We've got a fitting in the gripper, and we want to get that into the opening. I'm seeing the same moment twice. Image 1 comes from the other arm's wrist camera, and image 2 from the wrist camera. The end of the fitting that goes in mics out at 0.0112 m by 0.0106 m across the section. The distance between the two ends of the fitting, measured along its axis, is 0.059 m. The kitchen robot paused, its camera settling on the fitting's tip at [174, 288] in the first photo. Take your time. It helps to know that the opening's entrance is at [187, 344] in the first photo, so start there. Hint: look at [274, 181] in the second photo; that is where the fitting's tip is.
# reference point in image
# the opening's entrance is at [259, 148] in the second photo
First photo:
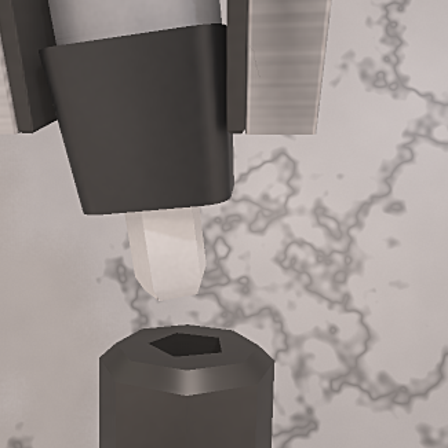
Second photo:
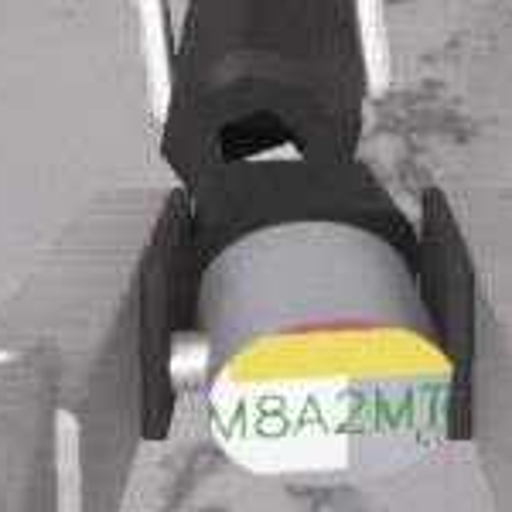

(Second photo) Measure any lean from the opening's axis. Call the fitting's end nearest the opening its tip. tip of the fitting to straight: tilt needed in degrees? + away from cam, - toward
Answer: -12°

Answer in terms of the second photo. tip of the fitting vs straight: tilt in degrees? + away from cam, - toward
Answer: +12°

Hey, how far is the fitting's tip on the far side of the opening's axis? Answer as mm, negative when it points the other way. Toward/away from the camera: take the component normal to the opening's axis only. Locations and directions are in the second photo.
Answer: 0

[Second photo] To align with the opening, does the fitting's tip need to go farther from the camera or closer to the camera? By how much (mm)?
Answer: 0 mm

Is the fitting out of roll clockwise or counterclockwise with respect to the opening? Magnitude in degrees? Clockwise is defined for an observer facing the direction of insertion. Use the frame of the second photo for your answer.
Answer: clockwise, 8°

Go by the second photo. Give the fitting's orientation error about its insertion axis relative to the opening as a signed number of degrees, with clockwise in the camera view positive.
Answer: 8°

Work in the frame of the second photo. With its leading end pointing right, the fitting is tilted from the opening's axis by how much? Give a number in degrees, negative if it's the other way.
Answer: -6

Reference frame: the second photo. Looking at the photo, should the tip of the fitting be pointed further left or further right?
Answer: It should be pointed further right.
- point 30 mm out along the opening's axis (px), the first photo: [191, 147]
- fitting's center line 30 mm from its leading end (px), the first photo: [145, 83]
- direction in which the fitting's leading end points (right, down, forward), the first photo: [0.12, 0.95, 0.29]
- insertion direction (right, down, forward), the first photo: [-0.02, 0.99, 0.11]
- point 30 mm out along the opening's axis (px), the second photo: [252, 282]
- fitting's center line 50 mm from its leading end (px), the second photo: [322, 358]
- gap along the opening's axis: 9 mm
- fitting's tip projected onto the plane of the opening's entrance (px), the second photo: [276, 145]
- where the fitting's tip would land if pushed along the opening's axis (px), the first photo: [173, 343]
